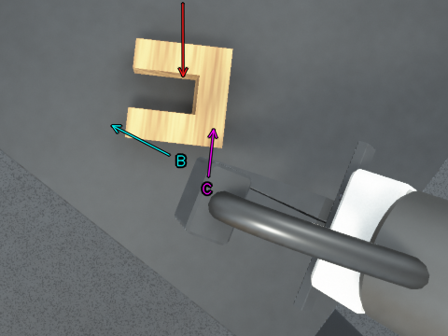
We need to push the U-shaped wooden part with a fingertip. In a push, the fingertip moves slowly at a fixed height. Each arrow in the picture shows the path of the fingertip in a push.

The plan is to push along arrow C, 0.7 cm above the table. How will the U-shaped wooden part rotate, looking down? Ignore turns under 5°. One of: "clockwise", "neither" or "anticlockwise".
anticlockwise
